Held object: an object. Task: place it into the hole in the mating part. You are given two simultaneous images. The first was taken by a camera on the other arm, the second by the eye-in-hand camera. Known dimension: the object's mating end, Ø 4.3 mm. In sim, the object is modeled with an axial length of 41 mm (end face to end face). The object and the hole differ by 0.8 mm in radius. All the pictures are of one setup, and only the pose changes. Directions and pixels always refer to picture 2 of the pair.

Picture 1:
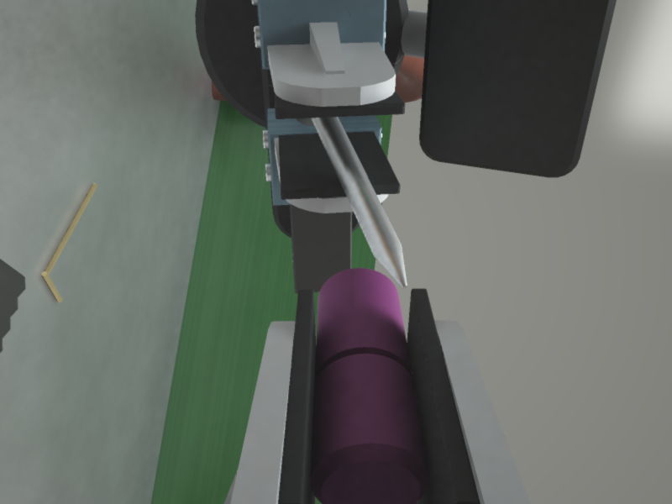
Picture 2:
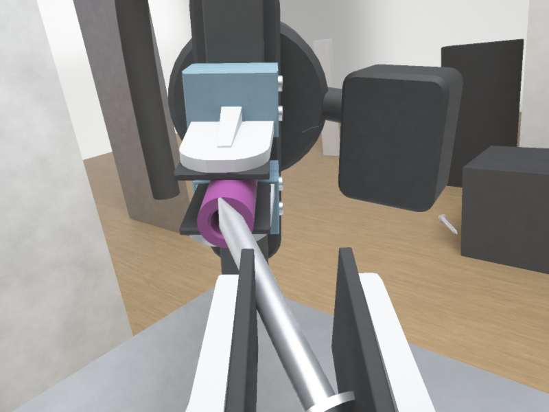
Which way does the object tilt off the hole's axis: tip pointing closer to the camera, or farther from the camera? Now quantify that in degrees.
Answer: 13 deg closer
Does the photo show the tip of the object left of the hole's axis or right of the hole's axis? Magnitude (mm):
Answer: 2.0 mm left
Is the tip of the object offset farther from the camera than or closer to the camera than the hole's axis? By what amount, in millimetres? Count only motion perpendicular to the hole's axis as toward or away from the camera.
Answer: 6.3 mm closer
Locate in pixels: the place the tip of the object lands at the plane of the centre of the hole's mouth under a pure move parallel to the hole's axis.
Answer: [221, 190]
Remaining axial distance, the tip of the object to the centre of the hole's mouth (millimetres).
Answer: 3.7 mm

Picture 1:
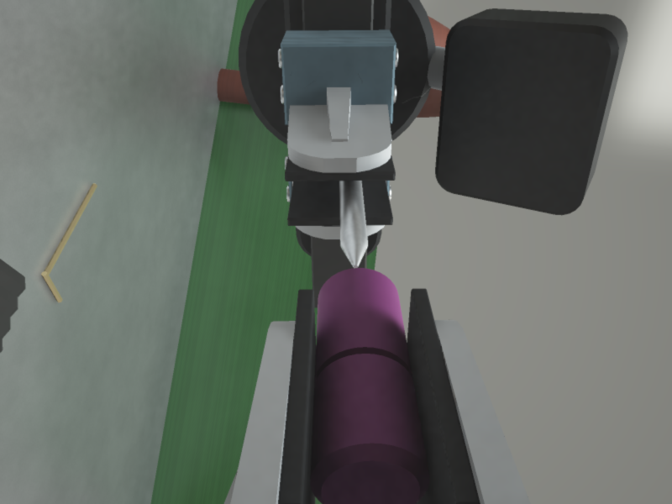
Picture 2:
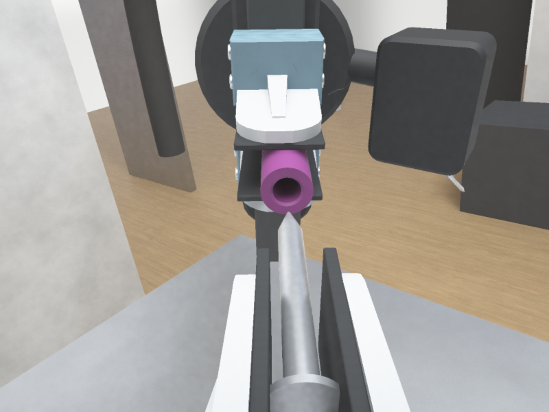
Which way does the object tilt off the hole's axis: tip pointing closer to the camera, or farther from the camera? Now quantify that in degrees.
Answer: 0 deg
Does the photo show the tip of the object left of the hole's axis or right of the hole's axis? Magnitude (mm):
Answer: 0.0 mm
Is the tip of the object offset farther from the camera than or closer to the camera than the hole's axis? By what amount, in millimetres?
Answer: 0.1 mm farther
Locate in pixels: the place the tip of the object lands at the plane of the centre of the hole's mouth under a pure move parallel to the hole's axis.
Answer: [287, 191]
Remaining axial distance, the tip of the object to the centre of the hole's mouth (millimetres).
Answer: 8.4 mm
